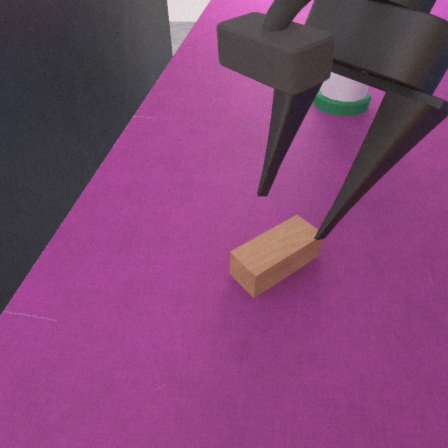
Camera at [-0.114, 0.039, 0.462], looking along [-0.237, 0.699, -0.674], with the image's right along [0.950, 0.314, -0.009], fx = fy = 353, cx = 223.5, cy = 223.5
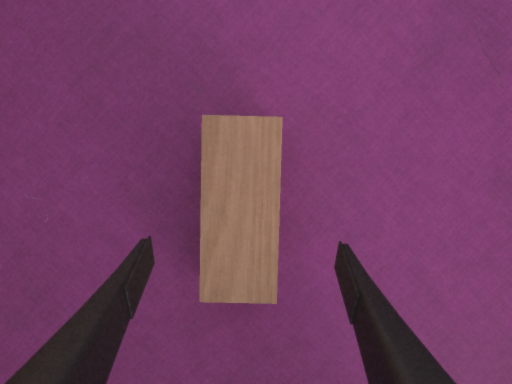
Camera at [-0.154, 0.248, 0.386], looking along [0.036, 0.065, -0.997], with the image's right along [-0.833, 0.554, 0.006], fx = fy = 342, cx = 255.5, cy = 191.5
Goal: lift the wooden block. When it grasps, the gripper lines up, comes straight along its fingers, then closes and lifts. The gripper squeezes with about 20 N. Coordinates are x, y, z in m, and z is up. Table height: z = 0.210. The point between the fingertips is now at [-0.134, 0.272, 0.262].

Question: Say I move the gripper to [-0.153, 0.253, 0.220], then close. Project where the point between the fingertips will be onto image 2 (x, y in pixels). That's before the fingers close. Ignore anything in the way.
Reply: [257, 176]

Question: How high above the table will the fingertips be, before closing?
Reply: 0.010 m

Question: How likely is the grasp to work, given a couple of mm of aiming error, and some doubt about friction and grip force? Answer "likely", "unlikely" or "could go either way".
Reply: likely
